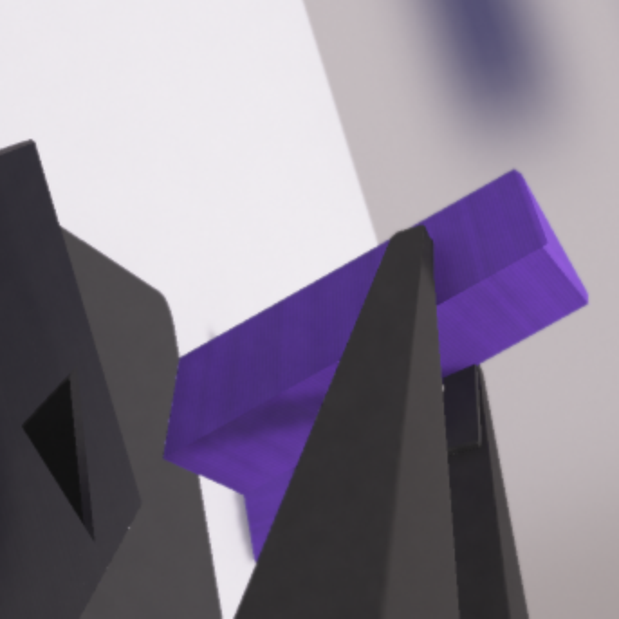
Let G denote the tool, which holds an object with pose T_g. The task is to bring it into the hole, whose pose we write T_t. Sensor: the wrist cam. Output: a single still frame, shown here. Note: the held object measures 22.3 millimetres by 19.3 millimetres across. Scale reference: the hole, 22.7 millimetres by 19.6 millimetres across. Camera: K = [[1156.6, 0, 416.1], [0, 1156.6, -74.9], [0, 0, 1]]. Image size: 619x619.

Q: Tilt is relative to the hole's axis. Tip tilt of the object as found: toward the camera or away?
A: As found, the tip is tilted 8.3° away from the camera.
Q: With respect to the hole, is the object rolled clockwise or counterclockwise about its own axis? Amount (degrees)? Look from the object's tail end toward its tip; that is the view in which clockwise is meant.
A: 19.9 degrees counterclockwise
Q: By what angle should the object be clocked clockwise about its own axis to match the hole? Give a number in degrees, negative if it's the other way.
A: 19.9
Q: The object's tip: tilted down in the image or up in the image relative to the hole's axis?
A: Down
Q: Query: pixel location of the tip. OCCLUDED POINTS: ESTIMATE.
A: [192, 437]
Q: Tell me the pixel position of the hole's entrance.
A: [65, 443]
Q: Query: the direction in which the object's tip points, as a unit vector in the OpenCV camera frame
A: [-0.86, 0.50, 0.06]
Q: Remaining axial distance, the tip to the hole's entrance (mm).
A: 18 mm
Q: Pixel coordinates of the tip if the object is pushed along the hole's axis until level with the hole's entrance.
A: [74, 475]
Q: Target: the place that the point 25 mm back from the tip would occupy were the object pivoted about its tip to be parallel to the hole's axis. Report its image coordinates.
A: [353, 385]
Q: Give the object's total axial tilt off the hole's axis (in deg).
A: 13.2
